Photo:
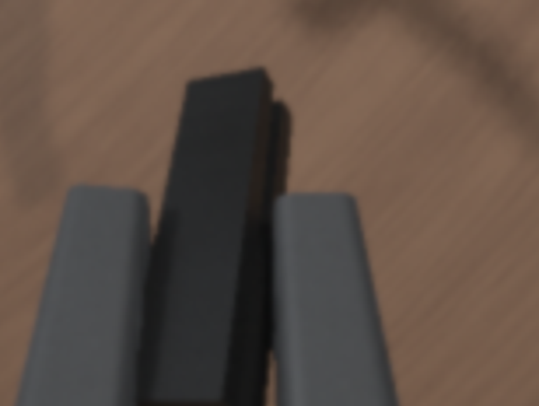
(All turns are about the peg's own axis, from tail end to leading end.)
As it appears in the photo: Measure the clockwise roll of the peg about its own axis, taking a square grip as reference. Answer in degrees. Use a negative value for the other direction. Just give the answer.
-24.5
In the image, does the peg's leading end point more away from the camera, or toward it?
Away
